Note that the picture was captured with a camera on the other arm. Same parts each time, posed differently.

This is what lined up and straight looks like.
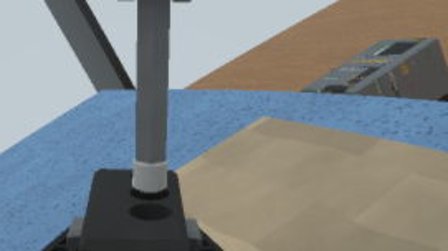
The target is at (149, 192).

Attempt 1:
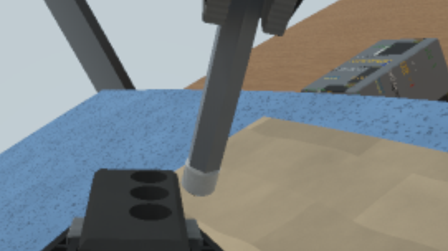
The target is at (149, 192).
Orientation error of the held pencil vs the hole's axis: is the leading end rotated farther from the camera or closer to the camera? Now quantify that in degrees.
farther, 18.2°

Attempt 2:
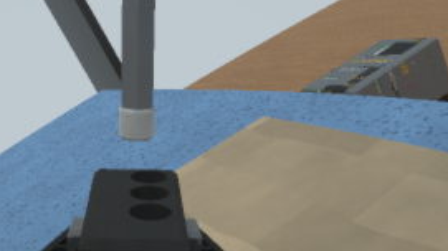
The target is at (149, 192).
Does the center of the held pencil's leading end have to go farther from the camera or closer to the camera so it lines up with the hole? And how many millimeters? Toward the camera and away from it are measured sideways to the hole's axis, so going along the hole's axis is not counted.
0 mm
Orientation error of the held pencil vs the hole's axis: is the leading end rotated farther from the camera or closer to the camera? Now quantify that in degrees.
0.0°

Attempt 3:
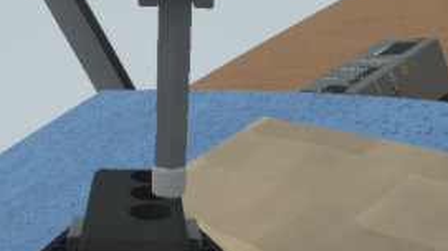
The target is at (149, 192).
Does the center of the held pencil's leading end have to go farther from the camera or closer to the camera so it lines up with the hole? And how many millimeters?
farther, 1 mm
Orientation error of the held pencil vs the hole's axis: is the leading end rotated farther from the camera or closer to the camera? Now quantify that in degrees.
0.0°

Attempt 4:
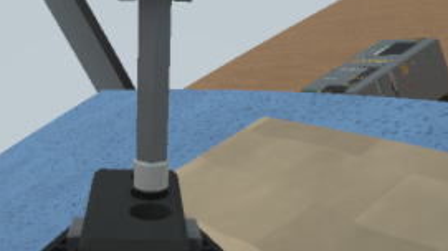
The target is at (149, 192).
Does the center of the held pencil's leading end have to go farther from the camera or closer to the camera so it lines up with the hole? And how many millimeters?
0 mm
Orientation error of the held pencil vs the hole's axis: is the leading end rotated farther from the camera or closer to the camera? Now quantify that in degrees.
0.0°

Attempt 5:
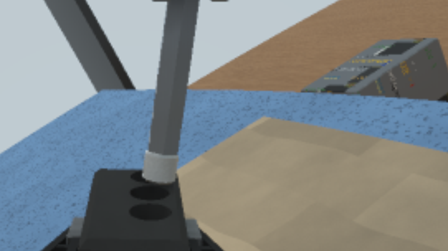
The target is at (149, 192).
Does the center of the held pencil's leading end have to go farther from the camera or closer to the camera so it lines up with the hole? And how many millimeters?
closer, 5 mm
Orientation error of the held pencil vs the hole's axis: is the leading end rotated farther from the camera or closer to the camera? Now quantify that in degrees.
closer, 3.8°

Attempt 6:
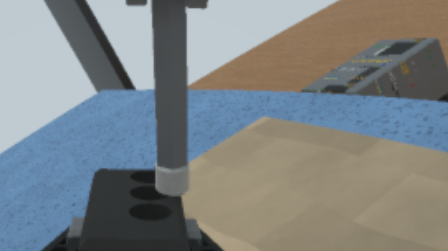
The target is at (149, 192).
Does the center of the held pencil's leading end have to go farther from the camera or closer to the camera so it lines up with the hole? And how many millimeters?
closer, 1 mm
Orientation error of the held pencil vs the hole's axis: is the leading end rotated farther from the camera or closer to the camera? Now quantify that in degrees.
farther, 8.4°

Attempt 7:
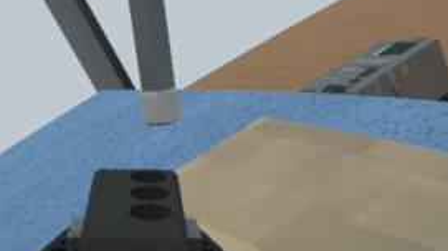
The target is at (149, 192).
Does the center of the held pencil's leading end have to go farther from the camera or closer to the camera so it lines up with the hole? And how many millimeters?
farther, 10 mm
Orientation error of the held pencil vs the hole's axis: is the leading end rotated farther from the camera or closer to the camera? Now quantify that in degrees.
farther, 0.7°
